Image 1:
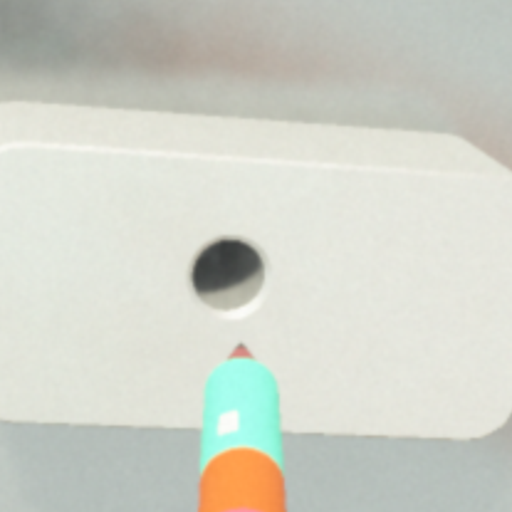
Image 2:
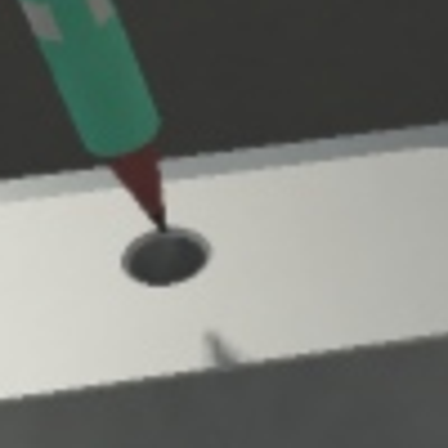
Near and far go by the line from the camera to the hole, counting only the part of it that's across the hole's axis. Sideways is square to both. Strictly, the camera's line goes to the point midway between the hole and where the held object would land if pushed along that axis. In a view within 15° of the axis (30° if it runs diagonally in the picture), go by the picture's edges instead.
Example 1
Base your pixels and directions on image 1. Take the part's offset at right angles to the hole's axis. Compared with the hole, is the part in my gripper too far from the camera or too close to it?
It's too far from the camera.

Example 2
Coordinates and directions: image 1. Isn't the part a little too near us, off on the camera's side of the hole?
No

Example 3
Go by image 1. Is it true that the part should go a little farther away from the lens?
No

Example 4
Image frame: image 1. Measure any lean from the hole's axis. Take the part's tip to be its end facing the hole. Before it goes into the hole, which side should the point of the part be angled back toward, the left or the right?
It should be angled back toward the left.

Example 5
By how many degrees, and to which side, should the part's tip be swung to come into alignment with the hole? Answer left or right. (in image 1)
8.9 degrees, left

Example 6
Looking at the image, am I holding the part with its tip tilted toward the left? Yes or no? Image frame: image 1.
No
